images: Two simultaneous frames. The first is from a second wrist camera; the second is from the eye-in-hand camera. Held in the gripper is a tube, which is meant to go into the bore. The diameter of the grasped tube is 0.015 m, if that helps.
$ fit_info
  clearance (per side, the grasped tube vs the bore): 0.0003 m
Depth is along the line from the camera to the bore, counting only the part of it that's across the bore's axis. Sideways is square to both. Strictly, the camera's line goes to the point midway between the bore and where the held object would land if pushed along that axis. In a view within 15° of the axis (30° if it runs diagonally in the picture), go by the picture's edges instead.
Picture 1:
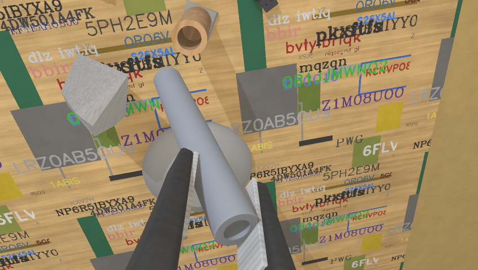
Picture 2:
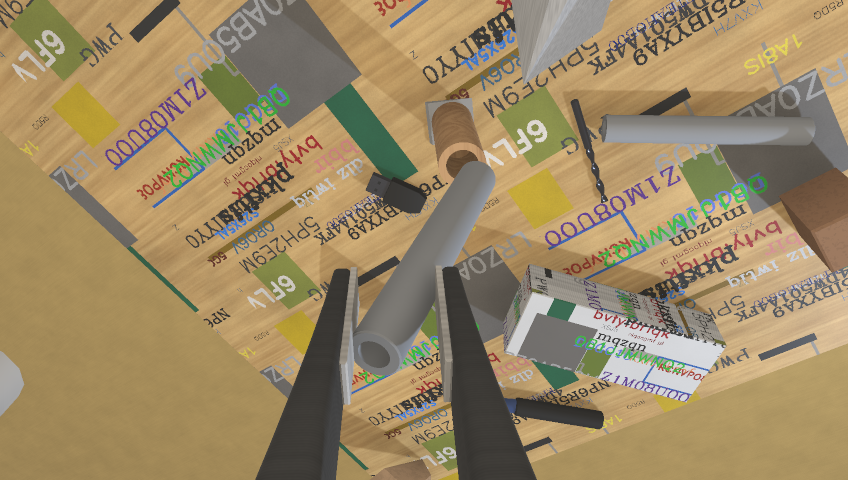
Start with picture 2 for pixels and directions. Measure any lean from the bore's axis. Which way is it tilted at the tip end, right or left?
right
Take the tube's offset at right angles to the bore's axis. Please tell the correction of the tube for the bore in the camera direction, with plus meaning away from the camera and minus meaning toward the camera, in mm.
+13.7 mm
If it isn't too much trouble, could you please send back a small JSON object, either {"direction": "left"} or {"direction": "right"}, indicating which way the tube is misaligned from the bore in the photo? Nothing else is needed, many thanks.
{"direction": "right"}
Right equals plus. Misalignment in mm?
4.8 mm
